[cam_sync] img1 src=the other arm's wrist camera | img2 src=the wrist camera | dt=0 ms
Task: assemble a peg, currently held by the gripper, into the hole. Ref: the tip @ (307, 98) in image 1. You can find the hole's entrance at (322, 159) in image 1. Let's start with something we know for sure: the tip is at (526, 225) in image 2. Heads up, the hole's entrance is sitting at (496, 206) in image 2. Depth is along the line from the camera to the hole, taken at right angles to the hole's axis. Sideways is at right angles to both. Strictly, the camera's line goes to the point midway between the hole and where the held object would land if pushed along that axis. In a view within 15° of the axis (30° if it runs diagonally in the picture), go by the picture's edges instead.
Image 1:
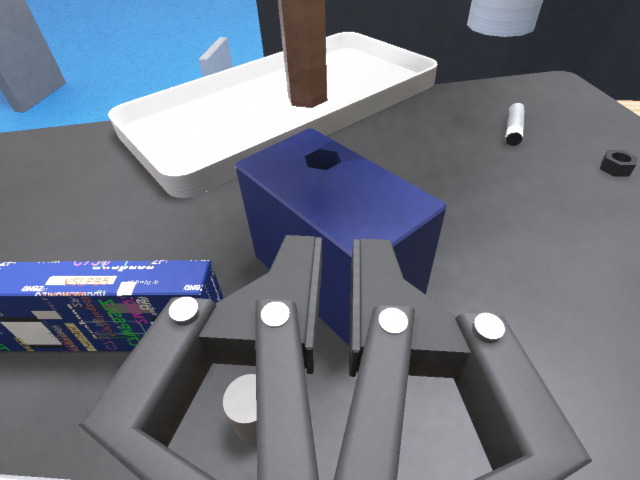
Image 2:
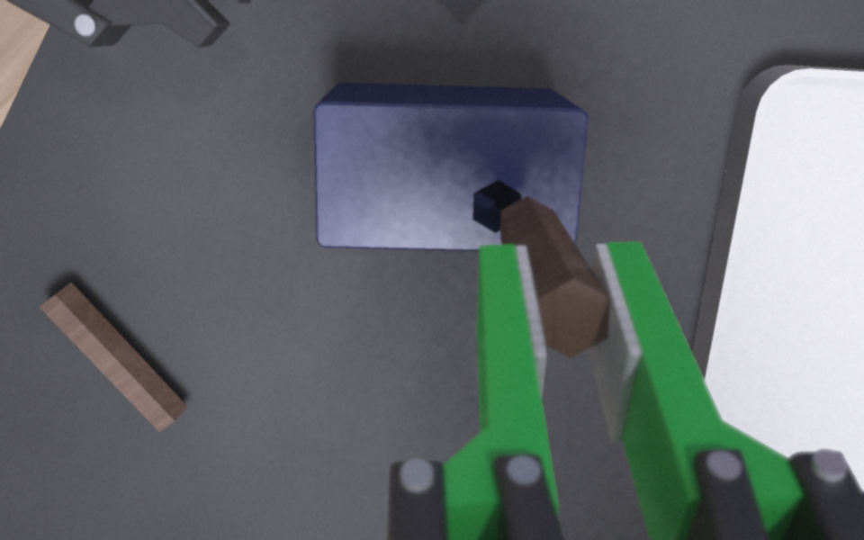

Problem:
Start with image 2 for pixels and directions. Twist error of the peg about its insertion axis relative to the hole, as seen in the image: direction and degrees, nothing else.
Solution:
counterclockwise 3°
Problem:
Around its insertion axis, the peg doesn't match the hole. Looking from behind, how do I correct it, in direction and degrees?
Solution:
Clockwise by 3°
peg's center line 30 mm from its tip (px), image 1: (301, 11)
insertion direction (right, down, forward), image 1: [0.04, 0.71, 0.70]
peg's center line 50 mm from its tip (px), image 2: (558, 291)
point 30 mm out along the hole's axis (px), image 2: (507, 235)
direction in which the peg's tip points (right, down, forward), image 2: [-0.02, -0.33, 0.94]
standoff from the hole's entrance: 25.2 mm
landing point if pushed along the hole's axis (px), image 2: (515, 201)
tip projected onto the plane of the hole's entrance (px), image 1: (311, 155)
